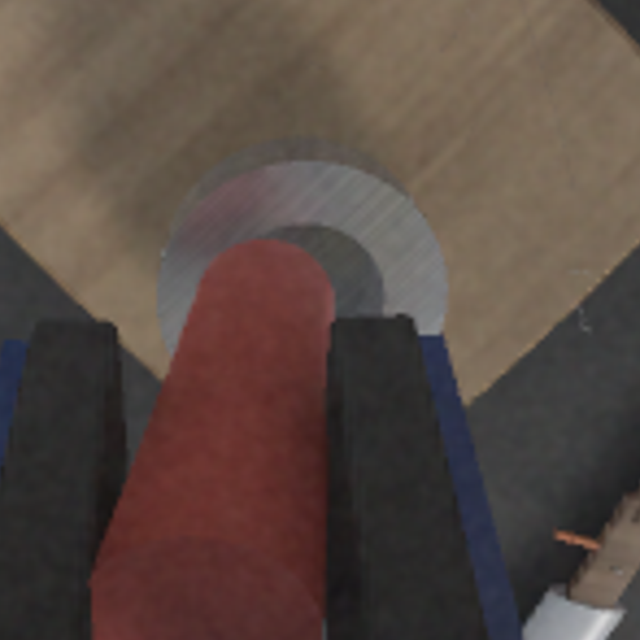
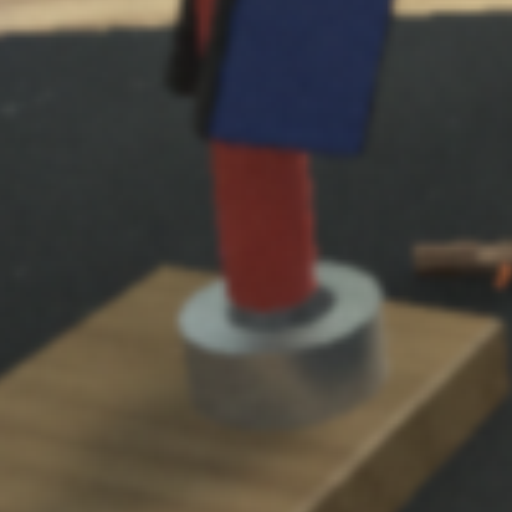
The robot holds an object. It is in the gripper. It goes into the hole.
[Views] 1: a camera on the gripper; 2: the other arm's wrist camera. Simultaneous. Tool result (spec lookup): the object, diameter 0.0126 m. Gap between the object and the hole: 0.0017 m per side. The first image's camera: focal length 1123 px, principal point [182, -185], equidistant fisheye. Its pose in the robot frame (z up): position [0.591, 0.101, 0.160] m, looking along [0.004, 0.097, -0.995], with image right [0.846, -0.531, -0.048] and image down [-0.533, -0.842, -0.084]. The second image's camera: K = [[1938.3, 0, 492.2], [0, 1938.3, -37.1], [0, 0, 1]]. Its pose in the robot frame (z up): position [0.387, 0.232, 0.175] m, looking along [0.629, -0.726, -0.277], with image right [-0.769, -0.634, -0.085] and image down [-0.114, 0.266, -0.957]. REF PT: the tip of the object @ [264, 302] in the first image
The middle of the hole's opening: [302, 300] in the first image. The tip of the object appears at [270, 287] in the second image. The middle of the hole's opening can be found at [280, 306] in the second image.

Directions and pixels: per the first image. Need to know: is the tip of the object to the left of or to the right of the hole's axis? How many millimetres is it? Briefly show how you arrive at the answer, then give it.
Tip at [264, 302], hole at [302, 300]
Gap along the axis ≈ 4.9 mm
Pushed straight in, it lands at [263, 285]
Its miss has a component of 37.1 px to the left
Scale that way ≈ 10.37 px/mm
Offset = 37.1 / 10.37 = 3.6 mm
=> 3.6 mm left
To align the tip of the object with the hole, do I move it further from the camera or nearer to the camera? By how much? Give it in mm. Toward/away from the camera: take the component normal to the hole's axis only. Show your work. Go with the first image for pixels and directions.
The first image: tip at [264, 302], hole at [302, 300]
The second image: tip at [270, 287], hole at [280, 306]
Let g be the gap along the axis, d the offset away from the first image's camera, and s the offset to the right in the first image
s ≈ -3.6 mm
In the first image it looks -0.4 mm out along the axis: 0.35 g + 0.94 d + 0.04 s = -0.4
In the second image it looks 2.7 mm out along the axis: 0.9 g + 0.12 d + 0.41 s = 2.7
Solving: g = 4.9 mm, d = -2.1 mm
=> 2.1 mm further
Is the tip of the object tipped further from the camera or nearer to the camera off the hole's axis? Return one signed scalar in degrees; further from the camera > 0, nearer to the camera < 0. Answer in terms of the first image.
-1
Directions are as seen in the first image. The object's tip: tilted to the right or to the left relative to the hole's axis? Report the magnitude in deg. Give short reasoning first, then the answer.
Tip at [264, 302]
50 mm back along its center line: [199, 629]
If it were straight, that would be at [284, 614]
The difference has a component of 86.9 px to the left
At about 19.54 px/mm, that's 86.9 / 19.54 = 4.4 mm
Its back end leans asin(4.4 / 50) = 5° that way, so its tip points to the right
=> 5° right
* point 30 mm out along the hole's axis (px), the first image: [325, 436]
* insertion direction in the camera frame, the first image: [0.05, 0.08, 1.00]
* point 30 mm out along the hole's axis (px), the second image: [255, 107]
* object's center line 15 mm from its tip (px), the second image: [262, 190]
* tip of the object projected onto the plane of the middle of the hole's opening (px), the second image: [275, 319]
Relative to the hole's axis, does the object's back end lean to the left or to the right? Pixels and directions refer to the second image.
right
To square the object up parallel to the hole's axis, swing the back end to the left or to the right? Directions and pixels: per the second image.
left
